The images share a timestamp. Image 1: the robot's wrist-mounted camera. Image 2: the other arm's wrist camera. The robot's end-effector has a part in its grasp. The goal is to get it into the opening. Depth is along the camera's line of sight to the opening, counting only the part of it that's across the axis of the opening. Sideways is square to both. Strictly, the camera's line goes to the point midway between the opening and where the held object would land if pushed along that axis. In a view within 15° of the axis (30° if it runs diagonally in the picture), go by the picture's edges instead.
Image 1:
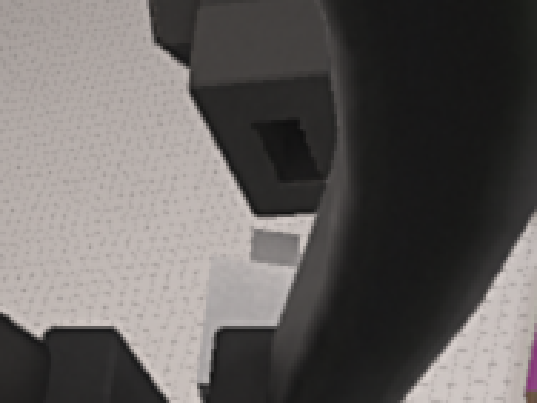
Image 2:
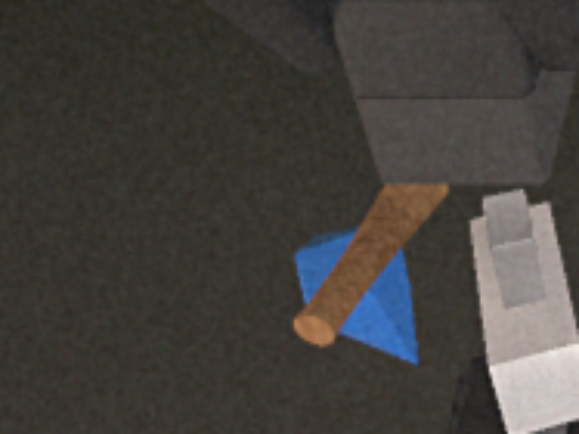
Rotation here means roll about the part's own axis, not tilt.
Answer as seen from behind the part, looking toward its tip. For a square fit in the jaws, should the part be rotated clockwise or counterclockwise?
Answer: Counterclockwise

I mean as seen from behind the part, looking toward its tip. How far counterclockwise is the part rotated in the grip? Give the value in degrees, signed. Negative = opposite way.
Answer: -13.1

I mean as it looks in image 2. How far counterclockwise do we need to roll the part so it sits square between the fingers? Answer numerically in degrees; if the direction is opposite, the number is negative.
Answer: -13.1

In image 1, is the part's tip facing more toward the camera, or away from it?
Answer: Away

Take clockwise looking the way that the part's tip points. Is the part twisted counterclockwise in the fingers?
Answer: No
